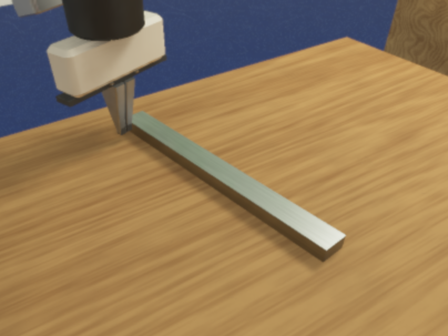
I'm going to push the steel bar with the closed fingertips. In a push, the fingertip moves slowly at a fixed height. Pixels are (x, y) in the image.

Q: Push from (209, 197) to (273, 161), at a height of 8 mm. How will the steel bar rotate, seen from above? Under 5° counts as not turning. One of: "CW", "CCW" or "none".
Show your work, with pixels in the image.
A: In the image, it goes mostly right.
The center of mass is at (215, 172).
The push's line passes below the center of mass.
Pushing right, below the center of mass, turns it counterclockwise.
Answer: CCW
